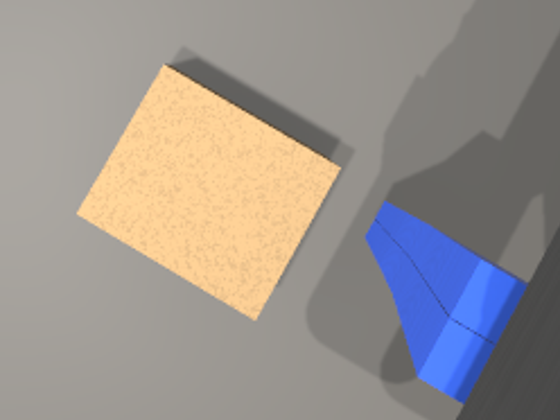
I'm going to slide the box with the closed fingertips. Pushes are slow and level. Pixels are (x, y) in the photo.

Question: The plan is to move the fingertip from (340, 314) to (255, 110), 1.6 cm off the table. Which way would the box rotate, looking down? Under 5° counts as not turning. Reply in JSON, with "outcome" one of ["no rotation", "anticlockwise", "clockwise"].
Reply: {"outcome": "anticlockwise"}
